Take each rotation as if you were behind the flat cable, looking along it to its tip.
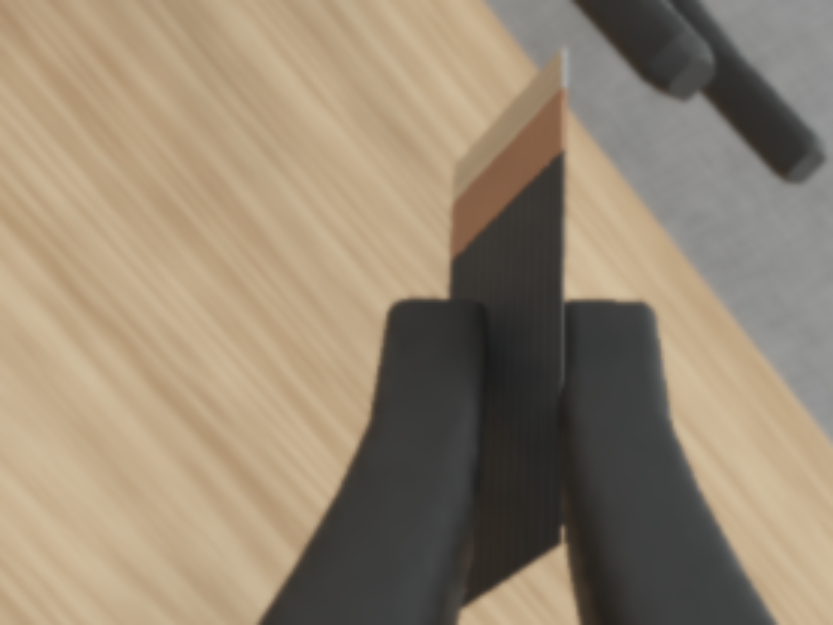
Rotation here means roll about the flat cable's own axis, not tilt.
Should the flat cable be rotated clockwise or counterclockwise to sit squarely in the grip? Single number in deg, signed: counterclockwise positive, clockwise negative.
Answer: +30
